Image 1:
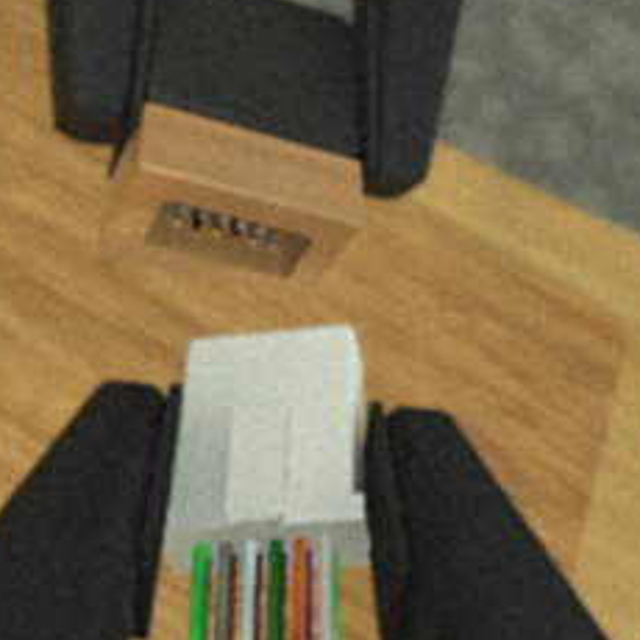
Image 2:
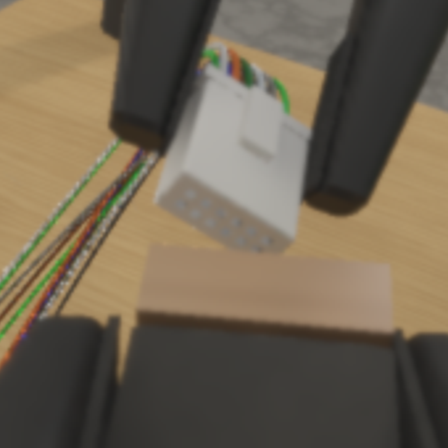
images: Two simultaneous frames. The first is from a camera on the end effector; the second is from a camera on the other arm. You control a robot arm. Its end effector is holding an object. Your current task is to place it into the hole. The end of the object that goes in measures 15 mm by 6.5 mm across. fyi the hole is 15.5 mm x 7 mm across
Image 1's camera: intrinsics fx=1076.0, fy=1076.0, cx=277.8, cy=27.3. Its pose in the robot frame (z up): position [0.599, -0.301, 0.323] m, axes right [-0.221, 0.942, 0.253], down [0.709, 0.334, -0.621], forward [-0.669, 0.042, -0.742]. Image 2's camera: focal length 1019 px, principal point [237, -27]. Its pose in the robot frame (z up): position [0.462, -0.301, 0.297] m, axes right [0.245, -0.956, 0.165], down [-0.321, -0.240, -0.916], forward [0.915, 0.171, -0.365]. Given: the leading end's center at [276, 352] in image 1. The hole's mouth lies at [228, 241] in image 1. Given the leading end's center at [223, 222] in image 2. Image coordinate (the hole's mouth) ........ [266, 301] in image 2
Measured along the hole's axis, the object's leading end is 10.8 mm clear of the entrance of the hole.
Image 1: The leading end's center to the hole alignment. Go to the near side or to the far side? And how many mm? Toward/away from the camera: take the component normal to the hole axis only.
2.5 mm to the near side

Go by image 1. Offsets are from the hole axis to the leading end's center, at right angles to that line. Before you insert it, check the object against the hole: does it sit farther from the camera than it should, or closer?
Farther
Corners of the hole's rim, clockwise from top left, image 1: [163, 199], [315, 238], [288, 280], [141, 243]
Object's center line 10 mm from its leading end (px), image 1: [270, 452]
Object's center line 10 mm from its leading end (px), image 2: [237, 160]
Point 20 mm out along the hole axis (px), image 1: [221, 430]
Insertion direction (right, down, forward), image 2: [-0.09, 0.52, -0.85]

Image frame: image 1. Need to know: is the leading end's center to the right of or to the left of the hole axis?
Right

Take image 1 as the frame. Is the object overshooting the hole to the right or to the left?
right
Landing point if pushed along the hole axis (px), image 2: [213, 301]

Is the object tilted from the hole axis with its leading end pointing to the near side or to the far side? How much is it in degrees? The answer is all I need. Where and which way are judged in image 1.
2° to the far side

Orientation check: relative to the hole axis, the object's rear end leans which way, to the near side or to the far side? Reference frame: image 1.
Near side

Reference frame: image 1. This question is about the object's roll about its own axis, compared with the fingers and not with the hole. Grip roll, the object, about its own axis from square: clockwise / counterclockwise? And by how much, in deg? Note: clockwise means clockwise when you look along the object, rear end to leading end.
17° counterclockwise
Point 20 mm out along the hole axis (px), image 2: [277, 164]
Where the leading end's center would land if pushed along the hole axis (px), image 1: [275, 257]

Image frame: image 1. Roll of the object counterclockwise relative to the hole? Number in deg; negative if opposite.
33

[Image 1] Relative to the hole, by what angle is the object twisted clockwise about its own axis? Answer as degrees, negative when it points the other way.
-33

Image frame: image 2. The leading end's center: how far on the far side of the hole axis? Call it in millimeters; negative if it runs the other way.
0.9

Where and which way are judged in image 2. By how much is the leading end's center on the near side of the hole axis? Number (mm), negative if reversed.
-0.9
